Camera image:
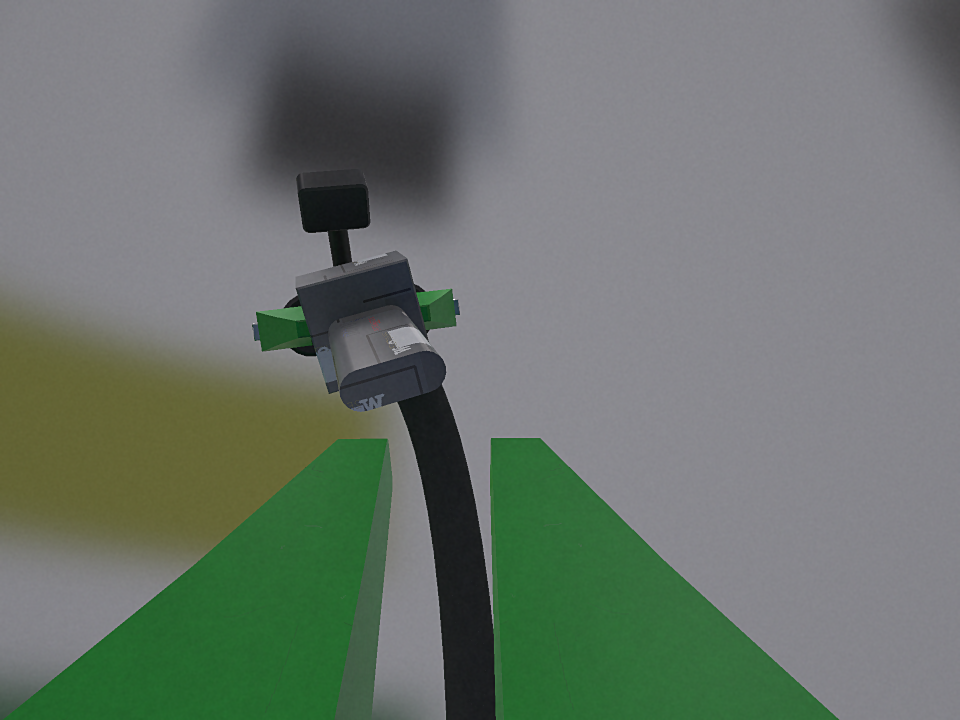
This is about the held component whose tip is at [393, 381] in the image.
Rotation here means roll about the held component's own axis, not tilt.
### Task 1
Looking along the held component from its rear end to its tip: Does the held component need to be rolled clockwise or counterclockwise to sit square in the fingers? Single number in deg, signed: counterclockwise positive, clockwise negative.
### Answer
9
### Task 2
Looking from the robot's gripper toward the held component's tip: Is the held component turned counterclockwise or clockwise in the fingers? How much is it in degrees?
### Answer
9° clockwise
